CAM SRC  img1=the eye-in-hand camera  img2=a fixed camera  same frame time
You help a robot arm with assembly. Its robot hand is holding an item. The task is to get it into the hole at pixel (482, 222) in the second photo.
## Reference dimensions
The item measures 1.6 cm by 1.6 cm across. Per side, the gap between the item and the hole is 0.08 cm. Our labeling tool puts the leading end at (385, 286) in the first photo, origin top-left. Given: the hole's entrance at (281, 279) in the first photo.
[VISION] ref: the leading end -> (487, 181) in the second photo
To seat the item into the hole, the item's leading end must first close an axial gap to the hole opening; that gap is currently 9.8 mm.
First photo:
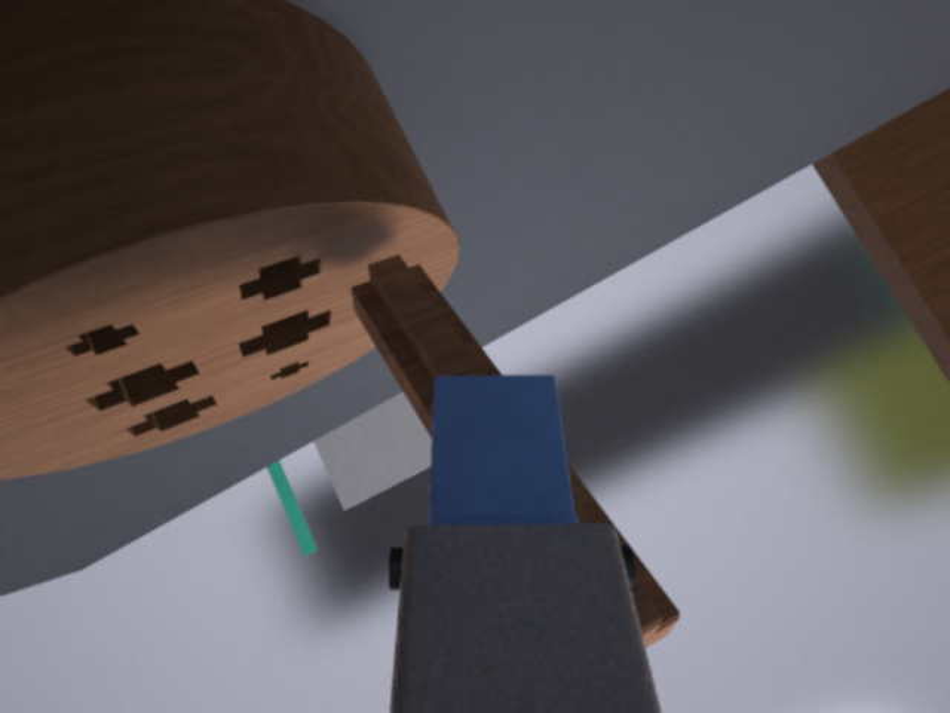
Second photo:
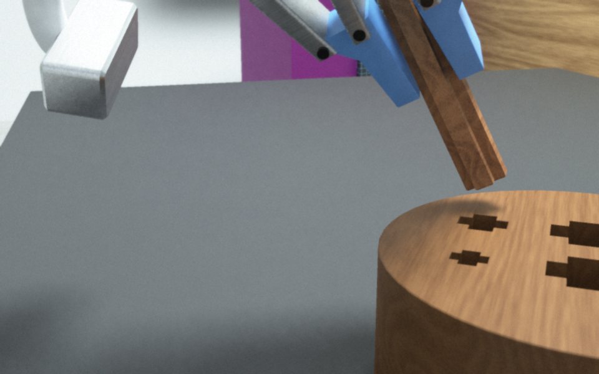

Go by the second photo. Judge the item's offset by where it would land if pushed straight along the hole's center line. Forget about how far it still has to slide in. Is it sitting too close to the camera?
No
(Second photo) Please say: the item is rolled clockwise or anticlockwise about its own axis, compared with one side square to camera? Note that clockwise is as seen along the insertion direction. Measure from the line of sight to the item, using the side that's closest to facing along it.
clockwise
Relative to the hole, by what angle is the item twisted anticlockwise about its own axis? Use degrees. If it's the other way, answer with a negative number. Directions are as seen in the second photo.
0
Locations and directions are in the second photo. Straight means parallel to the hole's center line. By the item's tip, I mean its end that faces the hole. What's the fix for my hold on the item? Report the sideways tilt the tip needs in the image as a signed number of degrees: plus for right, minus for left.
-27°
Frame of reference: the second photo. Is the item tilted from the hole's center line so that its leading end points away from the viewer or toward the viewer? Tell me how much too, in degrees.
toward, 1°
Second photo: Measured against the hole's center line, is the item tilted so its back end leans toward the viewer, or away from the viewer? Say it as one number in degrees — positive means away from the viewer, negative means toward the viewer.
1
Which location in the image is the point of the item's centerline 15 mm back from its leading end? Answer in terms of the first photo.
(415, 330)
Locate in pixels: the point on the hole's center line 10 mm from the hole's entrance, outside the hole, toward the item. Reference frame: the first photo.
(300, 320)
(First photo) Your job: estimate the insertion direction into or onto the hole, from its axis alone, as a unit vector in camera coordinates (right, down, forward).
[-0.44, -0.88, 0.16]
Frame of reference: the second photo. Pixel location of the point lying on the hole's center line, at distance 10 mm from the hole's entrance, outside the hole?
(484, 196)
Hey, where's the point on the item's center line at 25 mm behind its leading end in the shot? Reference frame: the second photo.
(460, 123)
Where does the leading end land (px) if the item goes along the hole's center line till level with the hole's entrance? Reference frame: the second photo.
(485, 205)
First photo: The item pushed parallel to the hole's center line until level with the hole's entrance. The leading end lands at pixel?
(367, 248)
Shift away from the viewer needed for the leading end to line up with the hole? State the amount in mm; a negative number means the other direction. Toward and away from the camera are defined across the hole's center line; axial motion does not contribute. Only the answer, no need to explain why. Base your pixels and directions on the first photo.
-2.7
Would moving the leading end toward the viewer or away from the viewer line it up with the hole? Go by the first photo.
toward
